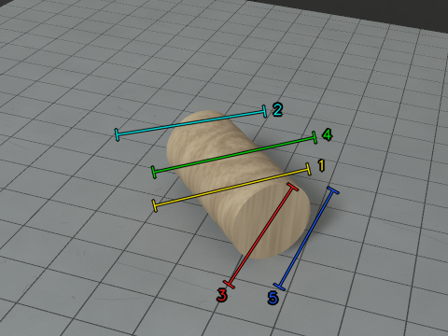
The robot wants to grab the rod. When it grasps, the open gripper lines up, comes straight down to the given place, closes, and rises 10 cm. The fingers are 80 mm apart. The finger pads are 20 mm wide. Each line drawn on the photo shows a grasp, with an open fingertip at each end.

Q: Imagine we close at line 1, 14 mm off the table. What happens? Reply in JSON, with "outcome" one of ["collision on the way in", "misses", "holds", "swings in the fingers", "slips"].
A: {"outcome": "holds"}
